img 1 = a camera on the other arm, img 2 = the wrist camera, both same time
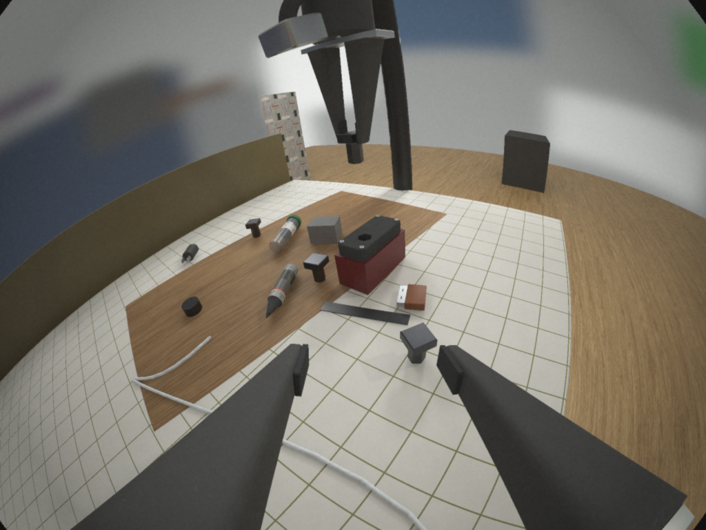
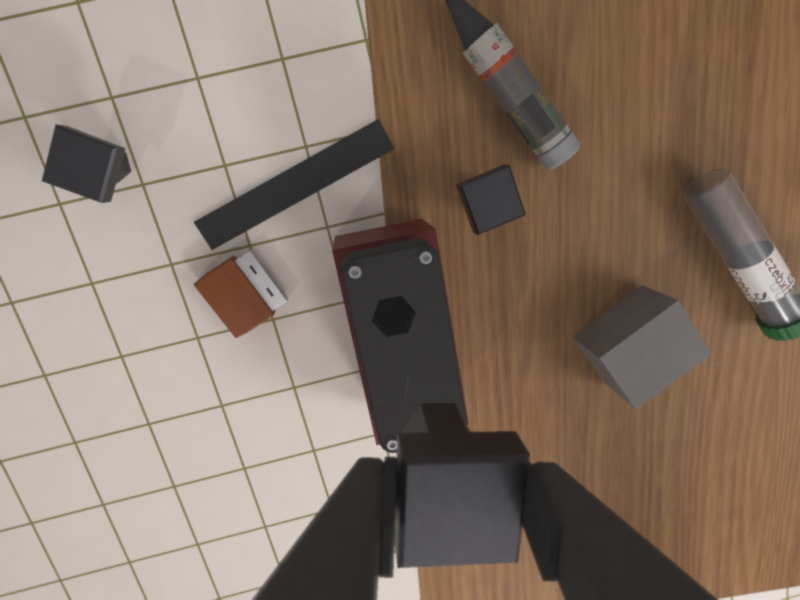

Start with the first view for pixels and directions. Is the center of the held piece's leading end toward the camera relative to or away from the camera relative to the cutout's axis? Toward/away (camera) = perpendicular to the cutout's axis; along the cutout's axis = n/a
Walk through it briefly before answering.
The first view: leading end at (356, 162), cutout at (364, 237)
The second view: leading end at (435, 428), cutout at (393, 316)
Let g be the gap along the axis, d the offset away from the first view's camera, and s the offset to the right in the first view
s ≈ 0.1 mm
In the first view it looks 77.5 mm out along the axis: 0.88 g + 0.47 d = 77.5
In the second view it looks 28.4 mm out along the axis: 0.29 g + 0.8 d + 0.53 s = 28.4
Solving: g = 85.7 mm, d = 4.4 mm
Final answer: away

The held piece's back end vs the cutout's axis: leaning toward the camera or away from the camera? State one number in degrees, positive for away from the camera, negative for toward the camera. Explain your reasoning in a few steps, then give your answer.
If it were straight, the held piece would be seen about 78° from end-on
It's seen about 78° from end-on
Its back end leans 78 - 78 = 0°
Final answer: 0

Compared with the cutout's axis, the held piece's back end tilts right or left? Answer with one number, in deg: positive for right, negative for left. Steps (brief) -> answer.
Leading end at (356, 162)
30 mm back along its center line: (352, 134)
If it were straight, that would be at (352, 134)
The difference has a component of 0.0 px left
At about 1.01 px/mm, that's 0.0 / 1.01 = 0.0 mm
Its back end leans asin(0.0 / 30) = 0° that way
Final answer: 0

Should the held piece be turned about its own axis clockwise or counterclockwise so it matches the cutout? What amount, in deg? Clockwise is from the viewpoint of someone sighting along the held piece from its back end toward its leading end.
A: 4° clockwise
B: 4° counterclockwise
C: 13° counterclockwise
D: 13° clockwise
C

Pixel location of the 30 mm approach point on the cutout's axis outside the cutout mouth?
(361, 213)

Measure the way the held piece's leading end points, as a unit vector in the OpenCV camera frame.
[0.12, 0.82, 0.56]

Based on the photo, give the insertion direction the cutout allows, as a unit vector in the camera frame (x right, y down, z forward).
[0.12, 0.82, 0.56]

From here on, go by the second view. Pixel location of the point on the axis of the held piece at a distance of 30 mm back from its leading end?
(461, 508)

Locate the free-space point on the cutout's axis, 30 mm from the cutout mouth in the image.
(400, 341)

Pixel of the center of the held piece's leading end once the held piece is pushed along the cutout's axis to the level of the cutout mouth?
(401, 323)

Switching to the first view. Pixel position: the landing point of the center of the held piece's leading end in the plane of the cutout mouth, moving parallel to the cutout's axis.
(364, 235)

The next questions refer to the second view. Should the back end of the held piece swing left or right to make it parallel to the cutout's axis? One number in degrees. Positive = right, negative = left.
0
